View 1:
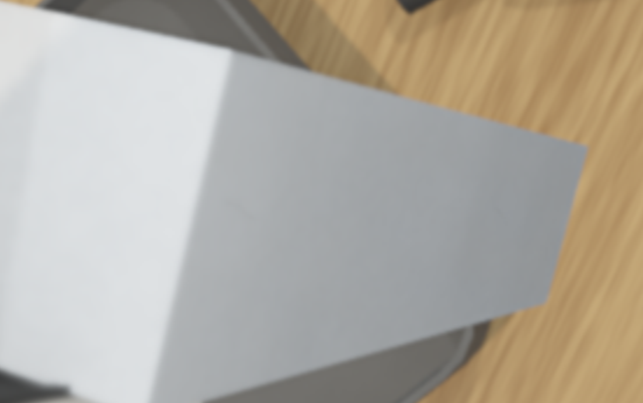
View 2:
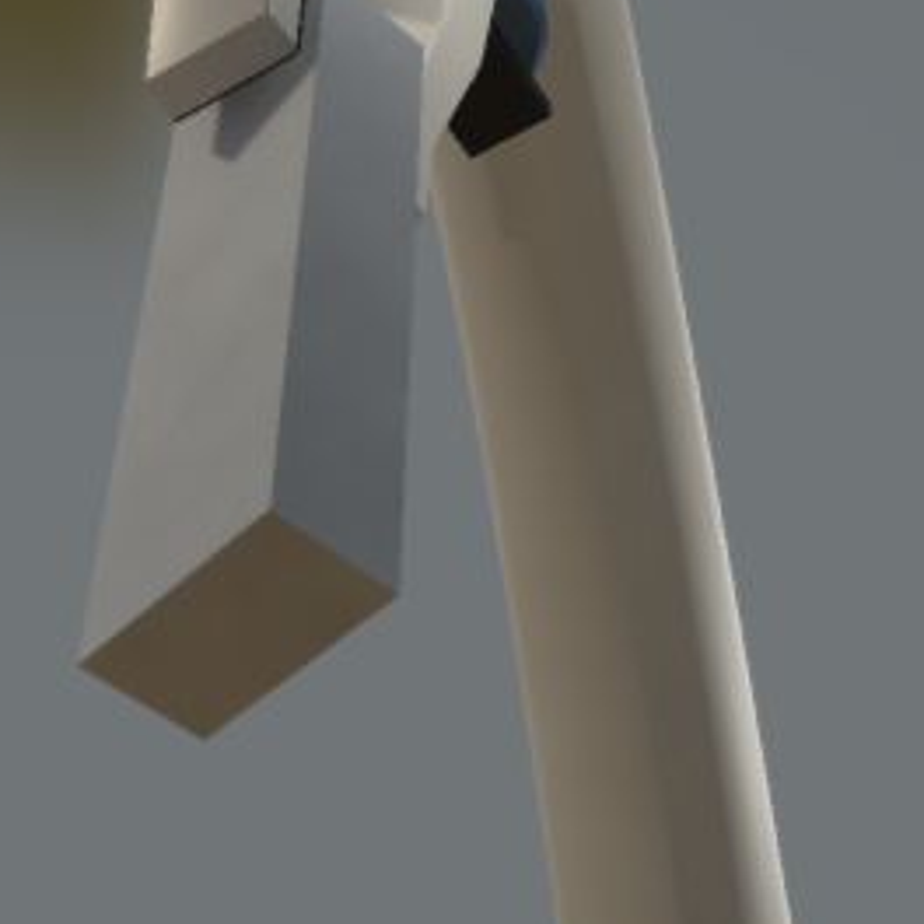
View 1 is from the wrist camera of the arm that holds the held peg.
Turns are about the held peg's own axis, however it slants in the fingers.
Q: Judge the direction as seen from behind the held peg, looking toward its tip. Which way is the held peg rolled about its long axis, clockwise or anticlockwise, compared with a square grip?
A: clockwise
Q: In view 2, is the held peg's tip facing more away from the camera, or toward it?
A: toward
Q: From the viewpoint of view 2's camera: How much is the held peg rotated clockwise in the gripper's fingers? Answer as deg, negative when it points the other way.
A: -14
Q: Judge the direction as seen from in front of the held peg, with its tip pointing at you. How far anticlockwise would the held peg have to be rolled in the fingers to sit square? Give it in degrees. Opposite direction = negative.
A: -14
